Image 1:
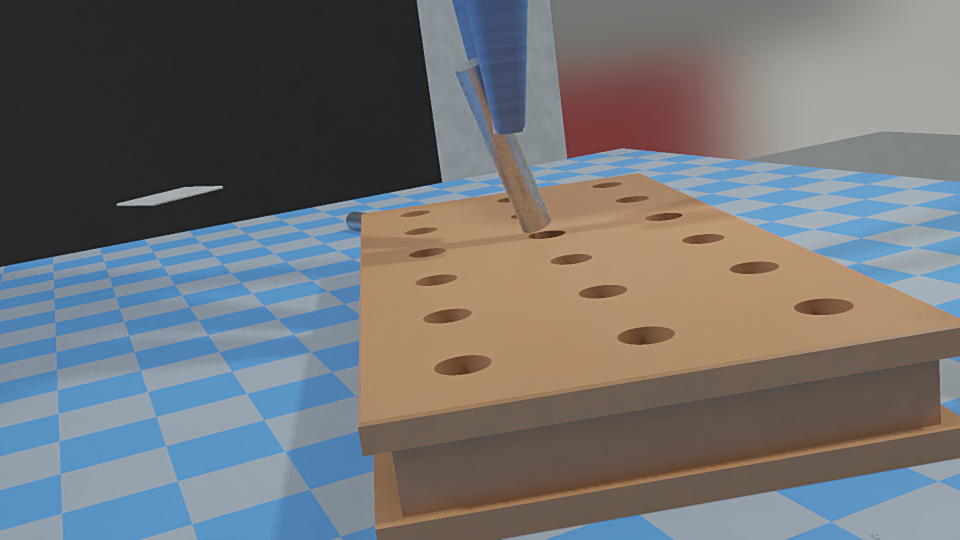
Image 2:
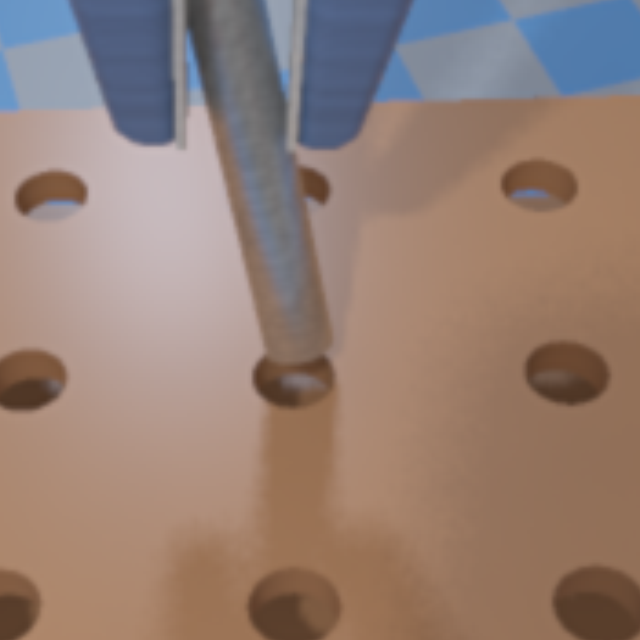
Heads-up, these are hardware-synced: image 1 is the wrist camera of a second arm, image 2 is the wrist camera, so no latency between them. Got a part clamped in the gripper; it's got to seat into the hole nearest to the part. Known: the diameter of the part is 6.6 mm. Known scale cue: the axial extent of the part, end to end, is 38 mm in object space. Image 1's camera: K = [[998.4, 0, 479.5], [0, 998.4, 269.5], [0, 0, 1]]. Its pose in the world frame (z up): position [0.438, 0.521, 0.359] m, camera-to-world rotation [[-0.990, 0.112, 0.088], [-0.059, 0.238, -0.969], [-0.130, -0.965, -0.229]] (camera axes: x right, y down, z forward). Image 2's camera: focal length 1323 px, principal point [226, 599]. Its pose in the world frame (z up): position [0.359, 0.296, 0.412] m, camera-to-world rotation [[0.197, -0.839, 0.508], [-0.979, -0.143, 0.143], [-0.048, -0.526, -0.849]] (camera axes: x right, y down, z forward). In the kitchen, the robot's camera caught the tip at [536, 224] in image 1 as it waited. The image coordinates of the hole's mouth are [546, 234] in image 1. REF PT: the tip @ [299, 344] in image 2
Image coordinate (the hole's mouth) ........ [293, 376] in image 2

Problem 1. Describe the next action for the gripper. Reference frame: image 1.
Tilt the part's upper end 14 degrees right and 14 degrees to the far side, pivoting on its tip. Shift the part 1.9 mm right. Then push it straight in.
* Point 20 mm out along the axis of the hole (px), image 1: [535, 141]
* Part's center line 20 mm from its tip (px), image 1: [502, 142]
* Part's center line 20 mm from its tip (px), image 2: [254, 143]
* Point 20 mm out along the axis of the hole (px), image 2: [292, 214]
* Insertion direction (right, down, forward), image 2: [0.05, 0.53, 0.85]
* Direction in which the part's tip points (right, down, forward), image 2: [0.22, 0.73, 0.64]
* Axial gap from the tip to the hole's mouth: 2.3 mm
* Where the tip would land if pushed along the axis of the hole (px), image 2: [299, 361]
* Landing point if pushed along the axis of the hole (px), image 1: [537, 235]
